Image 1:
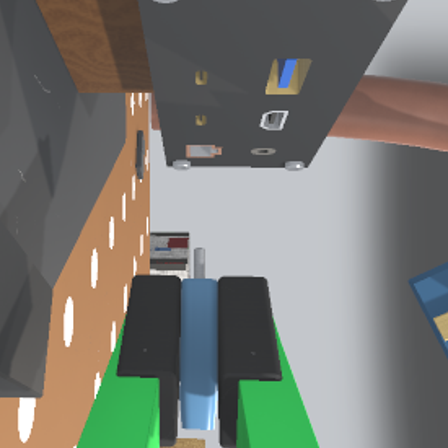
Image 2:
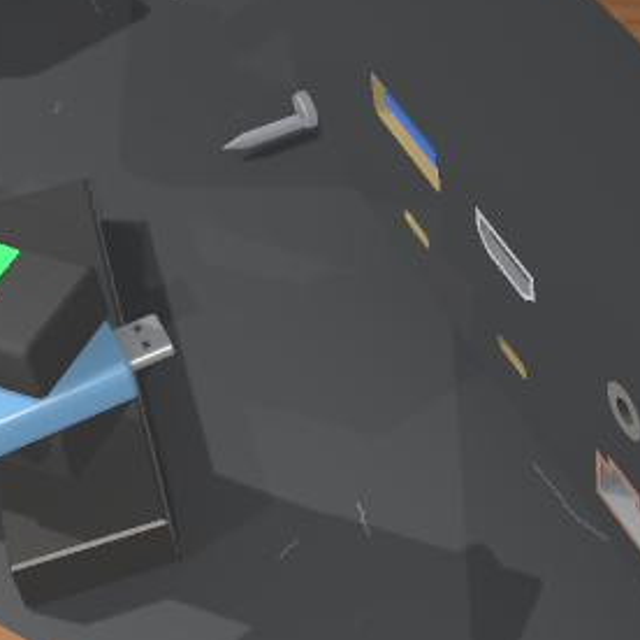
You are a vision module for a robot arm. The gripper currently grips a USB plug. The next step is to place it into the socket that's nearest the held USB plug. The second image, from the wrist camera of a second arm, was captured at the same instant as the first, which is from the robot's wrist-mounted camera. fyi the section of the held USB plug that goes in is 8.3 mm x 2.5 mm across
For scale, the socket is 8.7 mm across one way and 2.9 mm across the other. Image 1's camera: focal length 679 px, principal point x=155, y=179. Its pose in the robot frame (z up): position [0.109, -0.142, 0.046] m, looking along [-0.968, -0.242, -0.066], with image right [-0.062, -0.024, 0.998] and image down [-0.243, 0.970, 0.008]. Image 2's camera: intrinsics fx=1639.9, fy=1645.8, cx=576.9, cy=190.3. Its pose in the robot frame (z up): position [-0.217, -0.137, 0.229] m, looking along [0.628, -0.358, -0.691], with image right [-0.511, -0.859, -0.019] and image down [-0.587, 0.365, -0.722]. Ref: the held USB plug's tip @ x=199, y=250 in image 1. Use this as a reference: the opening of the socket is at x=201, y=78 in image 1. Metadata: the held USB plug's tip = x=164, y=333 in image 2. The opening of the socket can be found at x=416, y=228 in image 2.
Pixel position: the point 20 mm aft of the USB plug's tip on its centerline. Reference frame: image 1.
x=198, y=341

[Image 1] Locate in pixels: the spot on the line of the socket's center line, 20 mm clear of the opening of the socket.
x=200, y=157

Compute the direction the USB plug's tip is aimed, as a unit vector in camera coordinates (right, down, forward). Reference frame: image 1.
[0.03, -0.97, 0.24]

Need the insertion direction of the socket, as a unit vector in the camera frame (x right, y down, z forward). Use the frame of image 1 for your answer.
[0.02, -0.97, 0.24]

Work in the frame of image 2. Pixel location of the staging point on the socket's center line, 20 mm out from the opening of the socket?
x=300, y=277

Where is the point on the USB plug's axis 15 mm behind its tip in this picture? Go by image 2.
x=67, y=374

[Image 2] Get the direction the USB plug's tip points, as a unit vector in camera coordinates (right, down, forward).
[0.86, -0.37, 0.36]

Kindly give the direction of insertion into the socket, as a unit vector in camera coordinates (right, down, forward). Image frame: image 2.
[0.86, -0.37, 0.36]

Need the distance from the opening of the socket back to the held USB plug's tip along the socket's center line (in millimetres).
41.8 mm

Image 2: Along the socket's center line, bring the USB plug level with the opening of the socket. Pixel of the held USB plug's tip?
x=416, y=227

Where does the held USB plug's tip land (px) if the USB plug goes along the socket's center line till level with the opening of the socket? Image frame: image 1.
x=201, y=77
